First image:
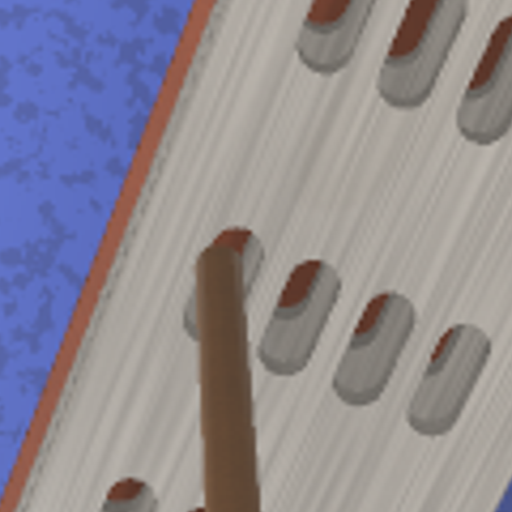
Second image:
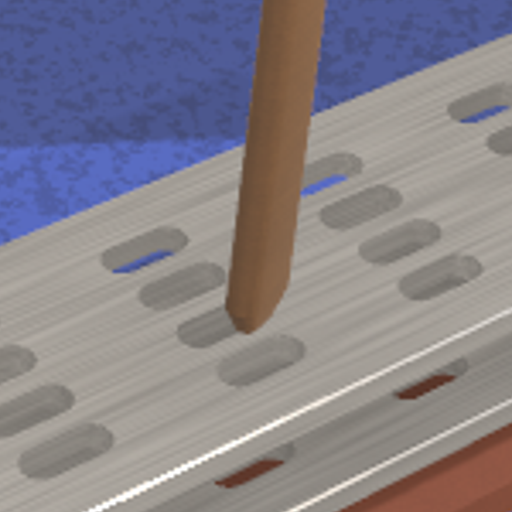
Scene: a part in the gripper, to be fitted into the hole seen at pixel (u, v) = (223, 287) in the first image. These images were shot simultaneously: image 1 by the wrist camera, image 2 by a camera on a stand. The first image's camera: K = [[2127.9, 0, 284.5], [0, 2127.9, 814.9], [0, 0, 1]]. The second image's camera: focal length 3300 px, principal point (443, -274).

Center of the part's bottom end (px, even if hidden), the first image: (219, 284)
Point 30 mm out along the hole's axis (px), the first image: (215, 383)
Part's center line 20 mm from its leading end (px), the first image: (224, 377)
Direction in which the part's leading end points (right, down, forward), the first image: [-0.05, -0.66, 0.75]
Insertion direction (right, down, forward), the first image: [0.00, -0.54, 0.84]
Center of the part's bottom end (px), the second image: (253, 320)
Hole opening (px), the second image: (261, 360)
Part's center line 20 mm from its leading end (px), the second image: (269, 195)
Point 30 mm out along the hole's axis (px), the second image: (278, 195)
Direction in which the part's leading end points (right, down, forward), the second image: [-0.13, 0.92, 0.36]
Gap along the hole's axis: 0.0104 m
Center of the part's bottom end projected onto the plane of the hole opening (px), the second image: (248, 376)
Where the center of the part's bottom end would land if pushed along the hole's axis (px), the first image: (222, 254)
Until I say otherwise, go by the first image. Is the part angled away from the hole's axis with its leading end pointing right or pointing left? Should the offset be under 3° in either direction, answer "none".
Left
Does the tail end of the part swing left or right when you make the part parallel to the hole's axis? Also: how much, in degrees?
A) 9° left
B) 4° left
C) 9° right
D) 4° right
B
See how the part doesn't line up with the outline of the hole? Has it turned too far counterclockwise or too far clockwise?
counterclockwise
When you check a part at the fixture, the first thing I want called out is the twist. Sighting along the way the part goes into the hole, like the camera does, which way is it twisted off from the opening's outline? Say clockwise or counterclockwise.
counterclockwise
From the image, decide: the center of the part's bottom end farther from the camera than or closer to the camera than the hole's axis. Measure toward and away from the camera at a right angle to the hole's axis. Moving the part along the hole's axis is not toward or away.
Closer
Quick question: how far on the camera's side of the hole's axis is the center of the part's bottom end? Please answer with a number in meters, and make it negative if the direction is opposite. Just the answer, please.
0.0038
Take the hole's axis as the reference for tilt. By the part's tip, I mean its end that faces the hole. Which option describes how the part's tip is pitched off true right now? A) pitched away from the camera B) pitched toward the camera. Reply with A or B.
B
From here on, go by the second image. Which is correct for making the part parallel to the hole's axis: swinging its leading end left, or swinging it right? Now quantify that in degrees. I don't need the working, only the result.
1° right
